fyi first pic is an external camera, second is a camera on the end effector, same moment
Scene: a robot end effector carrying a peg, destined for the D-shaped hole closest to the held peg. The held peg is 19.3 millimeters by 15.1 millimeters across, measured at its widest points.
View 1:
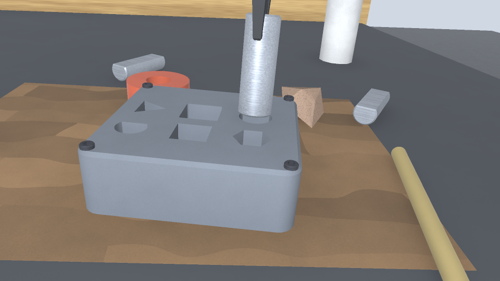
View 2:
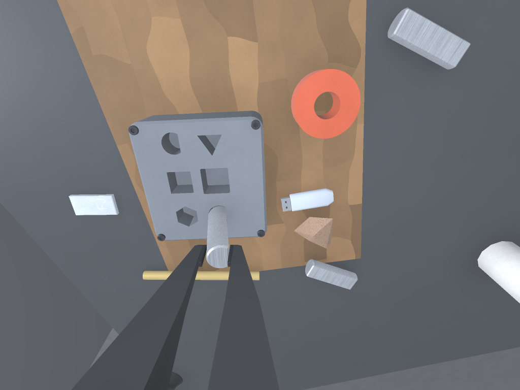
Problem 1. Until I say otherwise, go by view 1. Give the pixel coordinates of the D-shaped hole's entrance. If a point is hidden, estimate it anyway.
(255, 116)
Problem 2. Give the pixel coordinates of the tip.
(254, 113)
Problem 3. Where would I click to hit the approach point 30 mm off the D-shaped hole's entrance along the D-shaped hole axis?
(259, 66)
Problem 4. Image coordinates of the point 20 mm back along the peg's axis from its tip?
(257, 79)
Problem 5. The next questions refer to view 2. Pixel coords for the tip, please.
(219, 215)
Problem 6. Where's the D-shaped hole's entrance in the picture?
(219, 215)
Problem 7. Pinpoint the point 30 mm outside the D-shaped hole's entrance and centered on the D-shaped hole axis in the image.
(214, 235)
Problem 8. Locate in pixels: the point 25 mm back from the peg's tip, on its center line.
(220, 231)
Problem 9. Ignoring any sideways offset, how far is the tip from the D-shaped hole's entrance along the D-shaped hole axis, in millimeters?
2 mm
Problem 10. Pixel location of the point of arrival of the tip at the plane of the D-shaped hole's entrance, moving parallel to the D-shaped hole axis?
(220, 214)
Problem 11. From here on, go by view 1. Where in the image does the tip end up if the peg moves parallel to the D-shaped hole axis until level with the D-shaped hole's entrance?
(254, 116)
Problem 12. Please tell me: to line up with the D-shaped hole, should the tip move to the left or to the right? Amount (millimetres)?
1 mm right
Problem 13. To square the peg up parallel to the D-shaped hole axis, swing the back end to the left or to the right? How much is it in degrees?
1 degree left
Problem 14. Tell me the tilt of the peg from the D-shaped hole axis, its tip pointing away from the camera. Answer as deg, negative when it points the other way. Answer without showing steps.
-9
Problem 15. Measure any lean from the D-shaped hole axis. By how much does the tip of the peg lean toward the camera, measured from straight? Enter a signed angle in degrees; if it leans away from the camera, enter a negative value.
9°
